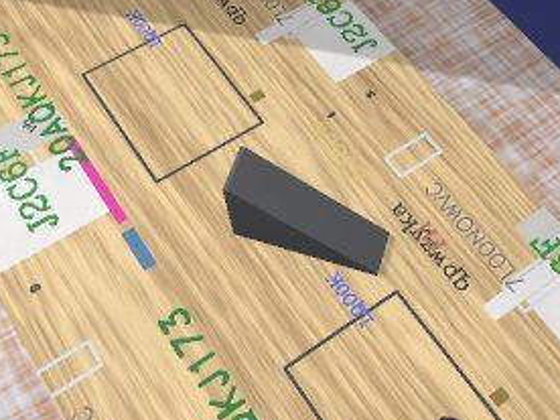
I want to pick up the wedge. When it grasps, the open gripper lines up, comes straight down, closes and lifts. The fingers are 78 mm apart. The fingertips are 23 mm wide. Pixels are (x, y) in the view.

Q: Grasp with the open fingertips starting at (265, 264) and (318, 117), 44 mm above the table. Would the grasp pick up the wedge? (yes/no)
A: no
